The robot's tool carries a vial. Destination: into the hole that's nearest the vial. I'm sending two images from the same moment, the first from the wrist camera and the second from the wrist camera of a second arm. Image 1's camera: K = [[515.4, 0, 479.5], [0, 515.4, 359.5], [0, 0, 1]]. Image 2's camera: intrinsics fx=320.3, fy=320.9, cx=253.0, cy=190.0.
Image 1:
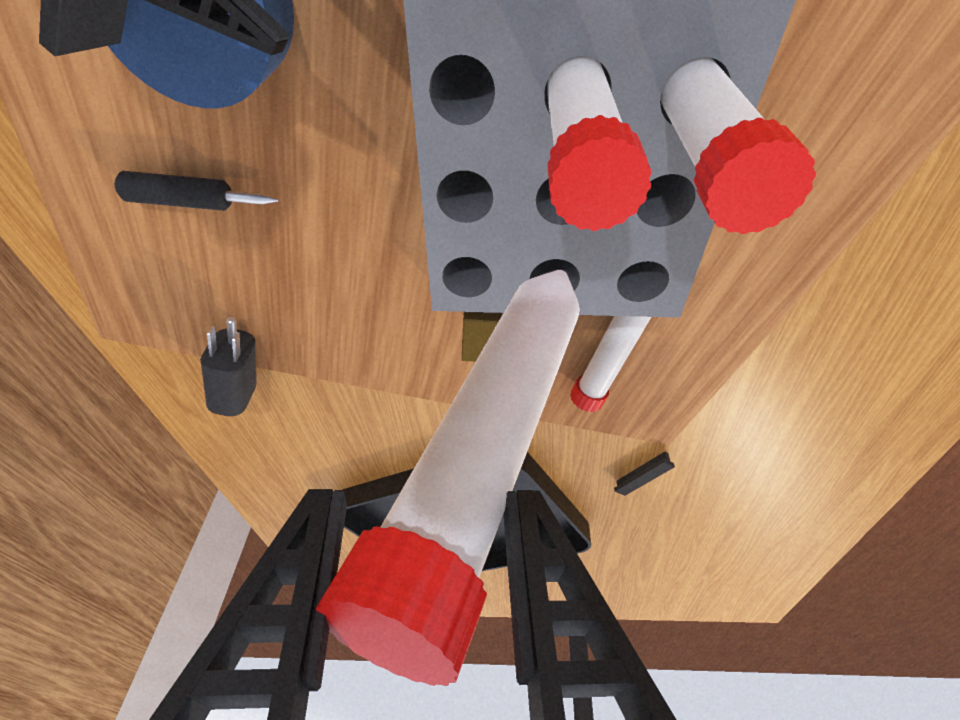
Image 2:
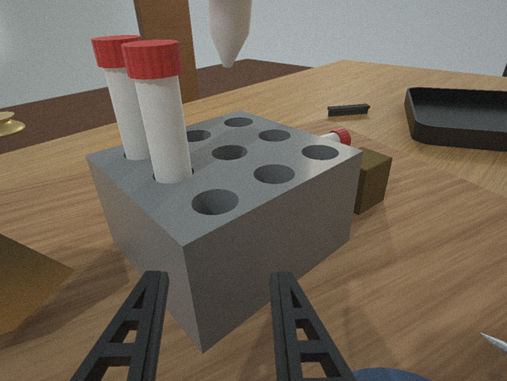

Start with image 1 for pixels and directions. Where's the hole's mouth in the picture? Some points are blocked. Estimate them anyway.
[564, 199]

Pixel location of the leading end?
[560, 276]

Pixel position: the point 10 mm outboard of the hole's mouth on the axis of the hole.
[566, 215]

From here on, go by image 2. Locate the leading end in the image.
[227, 65]

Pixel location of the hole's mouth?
[229, 152]

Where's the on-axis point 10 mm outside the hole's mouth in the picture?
[228, 134]

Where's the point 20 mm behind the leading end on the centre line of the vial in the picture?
[229, 17]

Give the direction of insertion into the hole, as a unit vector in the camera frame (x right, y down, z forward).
[0.03, 0.85, 0.52]

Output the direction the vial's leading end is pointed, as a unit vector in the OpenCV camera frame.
[-0.10, 0.67, 0.74]

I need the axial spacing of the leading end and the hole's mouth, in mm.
43.3 mm

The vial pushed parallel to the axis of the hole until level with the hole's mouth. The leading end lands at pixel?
[233, 155]

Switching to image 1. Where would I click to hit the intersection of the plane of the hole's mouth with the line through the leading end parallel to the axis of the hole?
[552, 197]

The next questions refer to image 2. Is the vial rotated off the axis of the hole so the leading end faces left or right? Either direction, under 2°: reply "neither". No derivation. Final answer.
left

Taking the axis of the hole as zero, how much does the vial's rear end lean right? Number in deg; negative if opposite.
6

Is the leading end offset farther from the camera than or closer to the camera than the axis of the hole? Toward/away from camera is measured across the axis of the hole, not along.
closer

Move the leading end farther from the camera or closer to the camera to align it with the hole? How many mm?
farther, 3.8 mm

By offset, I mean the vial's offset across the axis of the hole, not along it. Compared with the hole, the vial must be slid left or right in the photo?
Left

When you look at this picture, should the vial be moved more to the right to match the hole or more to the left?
left

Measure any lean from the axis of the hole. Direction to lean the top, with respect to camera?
Away from the camera.
